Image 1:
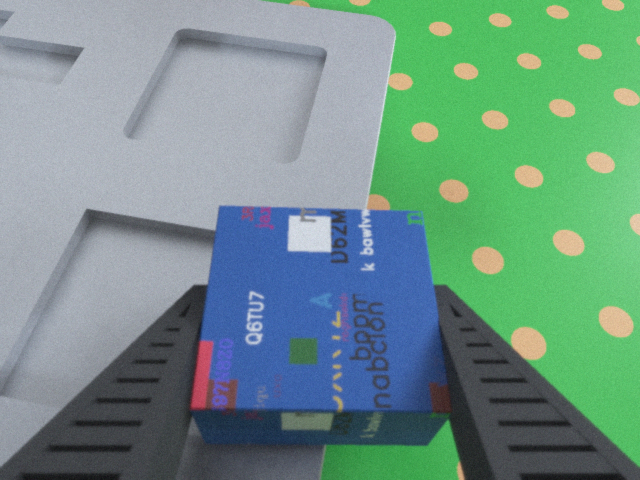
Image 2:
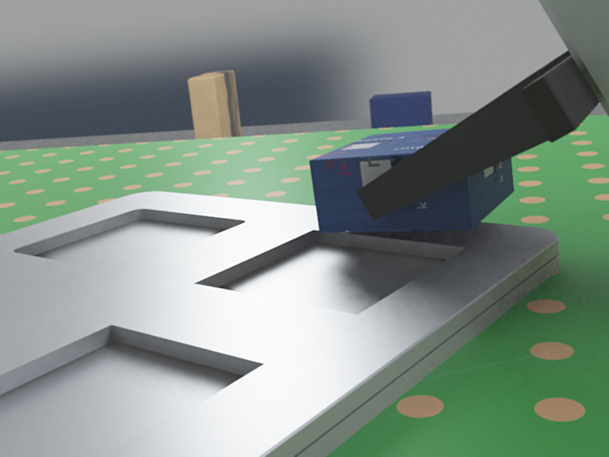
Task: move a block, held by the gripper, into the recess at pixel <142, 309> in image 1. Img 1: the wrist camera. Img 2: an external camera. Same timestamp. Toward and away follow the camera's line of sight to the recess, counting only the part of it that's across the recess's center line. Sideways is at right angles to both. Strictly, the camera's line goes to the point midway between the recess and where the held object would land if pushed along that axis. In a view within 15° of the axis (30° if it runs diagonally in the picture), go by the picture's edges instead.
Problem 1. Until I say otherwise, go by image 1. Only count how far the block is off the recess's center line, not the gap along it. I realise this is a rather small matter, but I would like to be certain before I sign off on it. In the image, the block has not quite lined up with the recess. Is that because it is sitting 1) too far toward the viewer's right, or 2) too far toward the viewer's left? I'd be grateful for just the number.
1
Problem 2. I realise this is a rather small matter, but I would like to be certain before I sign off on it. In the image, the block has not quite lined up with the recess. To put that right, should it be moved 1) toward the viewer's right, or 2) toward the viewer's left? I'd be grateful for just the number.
2
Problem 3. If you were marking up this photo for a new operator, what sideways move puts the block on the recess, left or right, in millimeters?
Left, 36.9 mm
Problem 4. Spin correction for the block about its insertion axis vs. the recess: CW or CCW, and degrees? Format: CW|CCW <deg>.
CW 10.6
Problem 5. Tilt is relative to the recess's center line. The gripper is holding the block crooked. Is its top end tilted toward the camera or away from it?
away
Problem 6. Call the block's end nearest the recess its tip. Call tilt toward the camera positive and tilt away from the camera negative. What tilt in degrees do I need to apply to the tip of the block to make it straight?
-2.8°
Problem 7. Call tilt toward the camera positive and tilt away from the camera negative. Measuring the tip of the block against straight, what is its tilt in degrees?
+2.8°
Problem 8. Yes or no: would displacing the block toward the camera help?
No
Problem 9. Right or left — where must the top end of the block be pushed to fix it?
It must be pushed to the left.
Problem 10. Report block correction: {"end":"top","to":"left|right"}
{"end":"top","to":"left"}
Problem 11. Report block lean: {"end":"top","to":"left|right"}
{"end":"top","to":"right"}
